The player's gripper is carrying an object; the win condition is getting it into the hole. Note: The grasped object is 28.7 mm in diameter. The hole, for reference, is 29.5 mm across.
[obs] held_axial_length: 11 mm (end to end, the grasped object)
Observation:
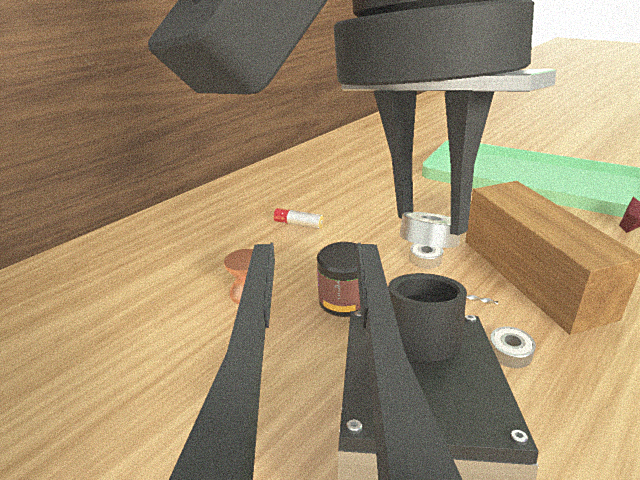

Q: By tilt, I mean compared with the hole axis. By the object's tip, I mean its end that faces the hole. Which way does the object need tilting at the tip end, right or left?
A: Right
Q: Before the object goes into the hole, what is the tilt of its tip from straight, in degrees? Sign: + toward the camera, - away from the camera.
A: +6°
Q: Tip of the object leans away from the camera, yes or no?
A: No
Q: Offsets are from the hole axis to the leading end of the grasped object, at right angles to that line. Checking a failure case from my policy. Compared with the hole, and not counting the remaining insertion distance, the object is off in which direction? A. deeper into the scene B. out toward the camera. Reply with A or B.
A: A
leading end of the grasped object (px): [428, 239]
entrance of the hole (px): [426, 288]
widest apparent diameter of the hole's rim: 61 px
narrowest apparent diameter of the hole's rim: 24 px
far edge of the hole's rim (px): [427, 276]
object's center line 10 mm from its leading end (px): [432, 219]
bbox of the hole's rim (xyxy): [397, 276, 457, 301]
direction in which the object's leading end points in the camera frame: [-0.11, 0.96, 0.24]
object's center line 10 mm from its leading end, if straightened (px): [429, 219]
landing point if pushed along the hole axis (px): [425, 285]
